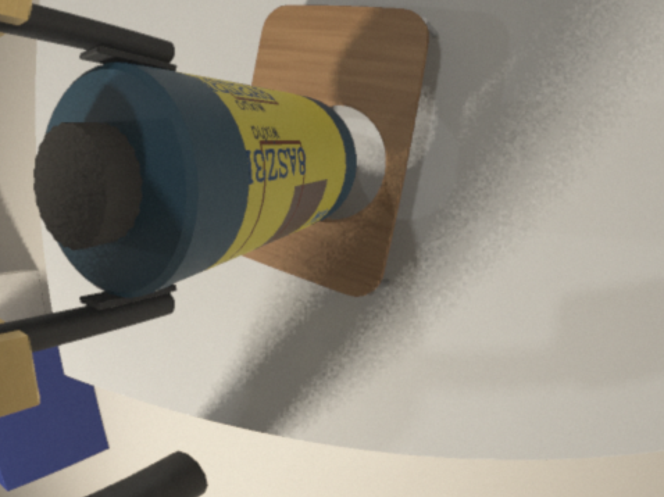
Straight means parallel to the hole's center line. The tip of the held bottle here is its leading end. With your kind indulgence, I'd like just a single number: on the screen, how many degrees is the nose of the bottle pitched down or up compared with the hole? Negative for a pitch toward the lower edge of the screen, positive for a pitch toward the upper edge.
+4°
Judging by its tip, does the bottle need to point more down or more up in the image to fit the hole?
down
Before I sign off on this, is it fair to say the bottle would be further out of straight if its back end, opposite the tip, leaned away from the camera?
No
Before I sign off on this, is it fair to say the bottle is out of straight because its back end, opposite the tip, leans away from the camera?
No
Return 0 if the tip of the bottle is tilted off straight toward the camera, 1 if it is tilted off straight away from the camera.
1
